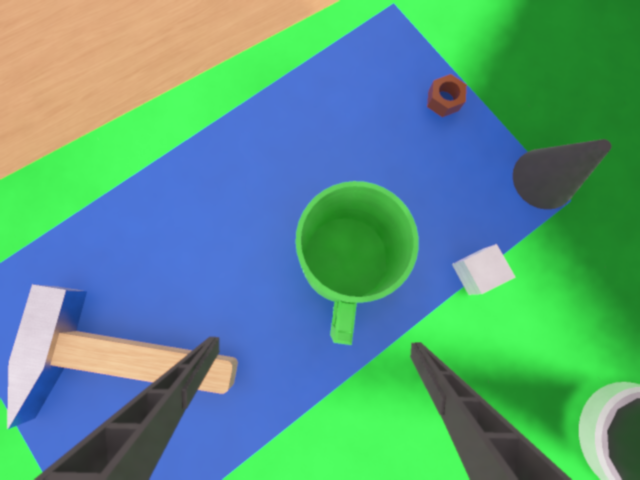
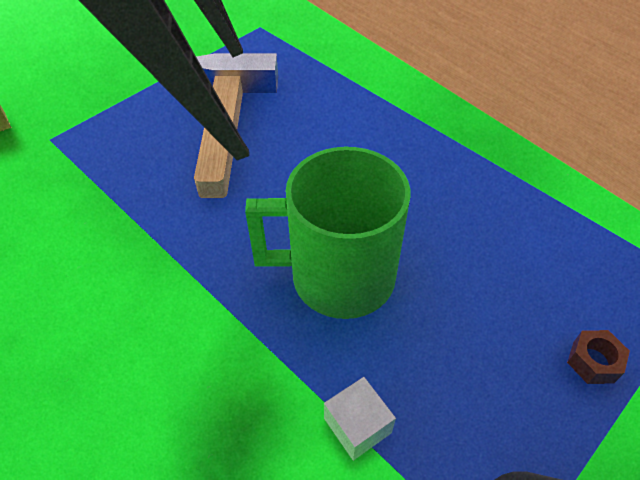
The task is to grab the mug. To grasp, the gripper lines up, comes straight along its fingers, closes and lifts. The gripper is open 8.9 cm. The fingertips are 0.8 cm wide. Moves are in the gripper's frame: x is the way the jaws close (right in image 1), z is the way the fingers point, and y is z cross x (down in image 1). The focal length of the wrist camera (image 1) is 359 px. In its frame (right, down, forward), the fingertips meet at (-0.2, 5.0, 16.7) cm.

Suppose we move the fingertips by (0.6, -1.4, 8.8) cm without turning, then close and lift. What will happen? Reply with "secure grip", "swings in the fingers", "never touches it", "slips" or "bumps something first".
bumps something first

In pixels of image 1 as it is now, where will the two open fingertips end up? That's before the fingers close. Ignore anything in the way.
(262, 268) and (389, 272)

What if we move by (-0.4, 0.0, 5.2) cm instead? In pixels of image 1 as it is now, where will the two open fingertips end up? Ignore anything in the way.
(237, 305) and (383, 309)

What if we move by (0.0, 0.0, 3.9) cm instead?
(238, 313) and (393, 317)
